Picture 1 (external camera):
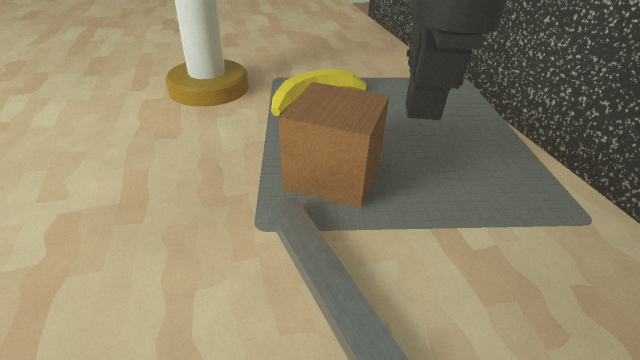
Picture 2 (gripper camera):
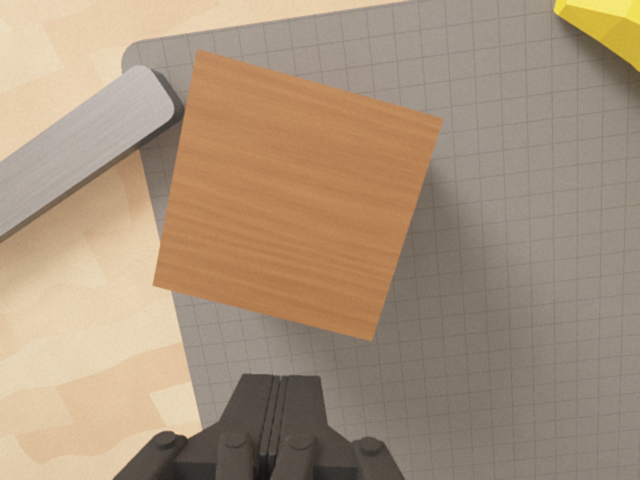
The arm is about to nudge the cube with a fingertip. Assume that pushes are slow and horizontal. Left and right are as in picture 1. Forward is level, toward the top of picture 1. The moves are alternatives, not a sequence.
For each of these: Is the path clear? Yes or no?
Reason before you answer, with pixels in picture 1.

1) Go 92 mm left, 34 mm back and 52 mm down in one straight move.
Path of the gripper's tip: (422, 111) to (289, 197)
Height above the table: 65 mm to 13 mm
After 19 mm, a finger hits the cube at (383, 106).
Answer: No

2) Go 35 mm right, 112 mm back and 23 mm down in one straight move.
Path of the gripper's tip: (422, 111) to (533, 261)
Height above the table: 65 mm to 42 mm
Nothing is in the way.
Answer: Yes
